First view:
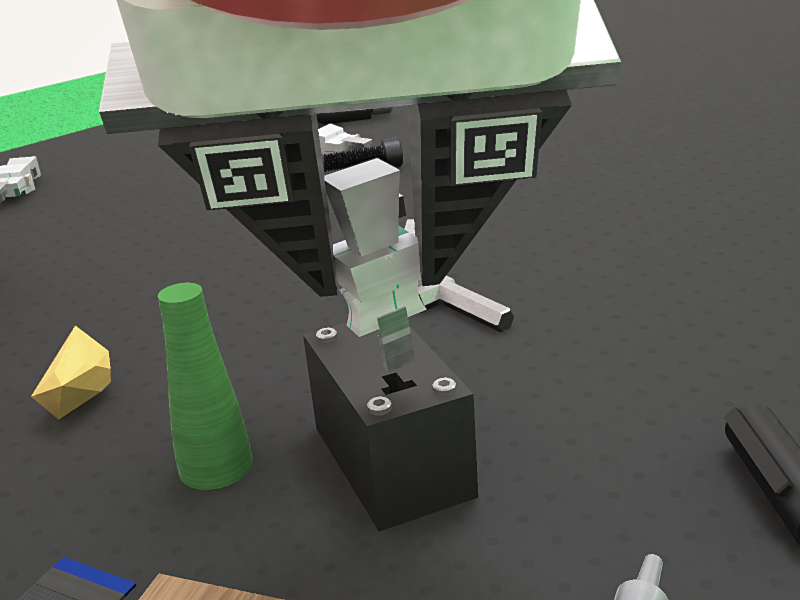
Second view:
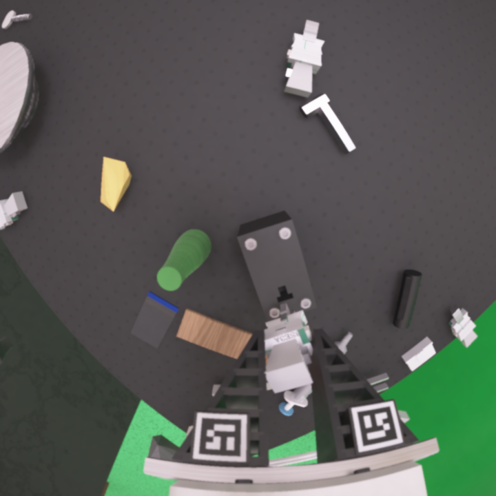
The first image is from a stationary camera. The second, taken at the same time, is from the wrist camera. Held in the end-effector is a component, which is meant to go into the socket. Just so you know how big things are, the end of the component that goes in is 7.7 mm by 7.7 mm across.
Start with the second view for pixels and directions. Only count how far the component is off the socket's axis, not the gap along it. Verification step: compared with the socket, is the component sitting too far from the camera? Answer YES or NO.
YES
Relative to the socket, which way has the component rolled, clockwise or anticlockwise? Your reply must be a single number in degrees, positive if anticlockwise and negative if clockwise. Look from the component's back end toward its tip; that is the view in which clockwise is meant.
+5
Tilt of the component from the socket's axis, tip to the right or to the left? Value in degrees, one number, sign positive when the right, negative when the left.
+5
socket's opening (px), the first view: (395, 382)
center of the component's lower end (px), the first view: (394, 360)
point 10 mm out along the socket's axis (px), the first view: (392, 349)
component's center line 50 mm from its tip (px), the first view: (359, 175)
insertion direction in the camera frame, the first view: [0.08, 0.89, 0.46]
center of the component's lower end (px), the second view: (285, 309)
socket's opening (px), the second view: (283, 293)
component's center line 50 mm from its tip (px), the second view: (288, 377)
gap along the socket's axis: 9 mm
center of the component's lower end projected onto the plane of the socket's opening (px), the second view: (283, 301)
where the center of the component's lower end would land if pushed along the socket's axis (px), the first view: (397, 392)
